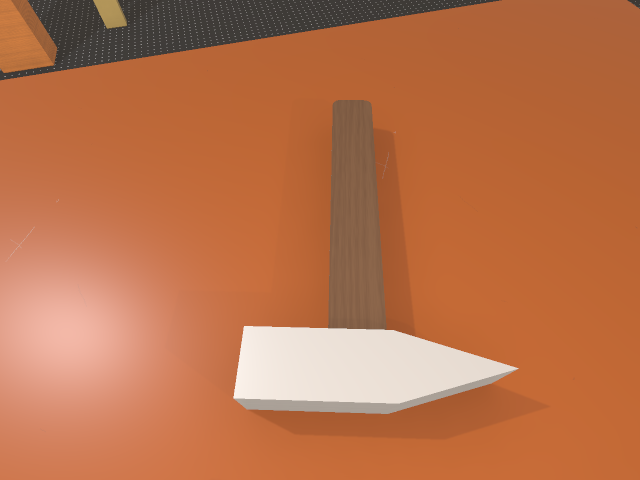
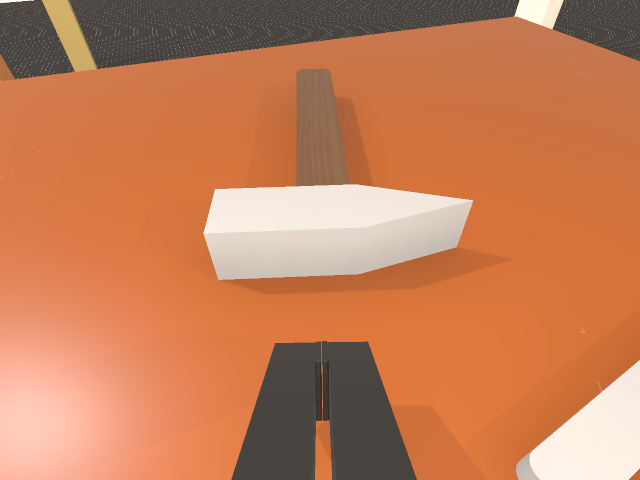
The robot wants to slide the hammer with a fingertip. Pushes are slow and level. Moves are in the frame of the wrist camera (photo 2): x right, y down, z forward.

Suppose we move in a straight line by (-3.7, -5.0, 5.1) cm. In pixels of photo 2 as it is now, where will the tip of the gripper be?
(242, 223)

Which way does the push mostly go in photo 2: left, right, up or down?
up

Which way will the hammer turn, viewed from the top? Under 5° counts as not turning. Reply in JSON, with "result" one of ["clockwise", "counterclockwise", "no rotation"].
{"result": "clockwise"}

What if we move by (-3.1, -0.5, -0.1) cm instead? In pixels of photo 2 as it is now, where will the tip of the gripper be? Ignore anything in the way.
(226, 353)

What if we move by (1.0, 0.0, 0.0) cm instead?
(351, 367)

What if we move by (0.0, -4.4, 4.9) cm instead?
(321, 236)
